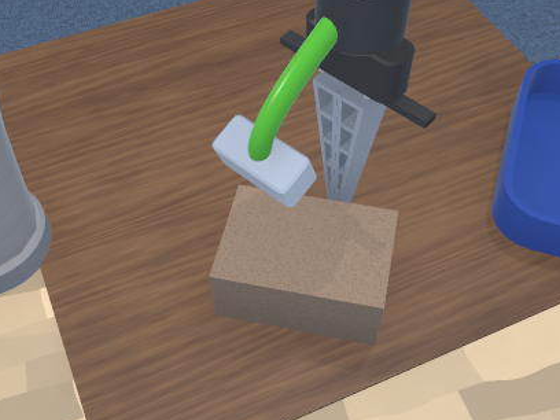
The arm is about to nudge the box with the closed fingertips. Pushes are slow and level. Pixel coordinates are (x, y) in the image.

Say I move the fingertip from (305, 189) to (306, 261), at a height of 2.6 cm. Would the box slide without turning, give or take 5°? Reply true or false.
true
